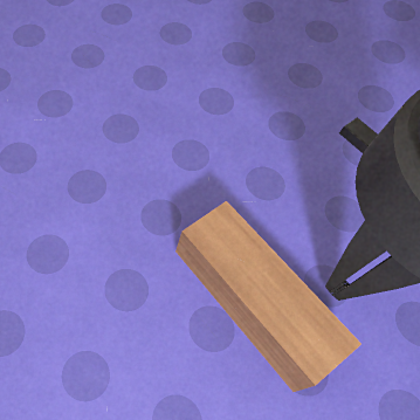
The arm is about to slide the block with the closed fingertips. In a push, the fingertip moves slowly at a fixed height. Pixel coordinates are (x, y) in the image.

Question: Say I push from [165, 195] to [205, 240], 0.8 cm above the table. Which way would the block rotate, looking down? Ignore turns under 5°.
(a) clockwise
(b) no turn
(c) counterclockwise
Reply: b
